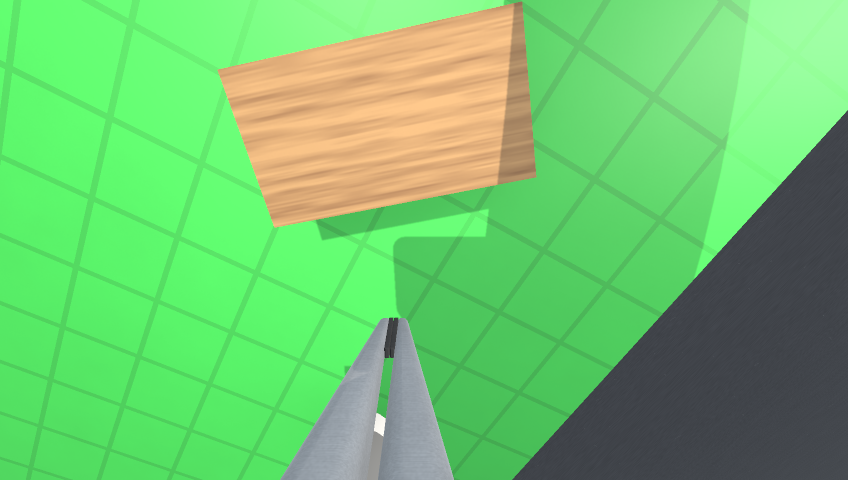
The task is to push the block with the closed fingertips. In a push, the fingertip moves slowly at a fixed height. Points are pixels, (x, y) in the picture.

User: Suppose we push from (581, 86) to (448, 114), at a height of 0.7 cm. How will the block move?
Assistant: It slides along with almost no turn.
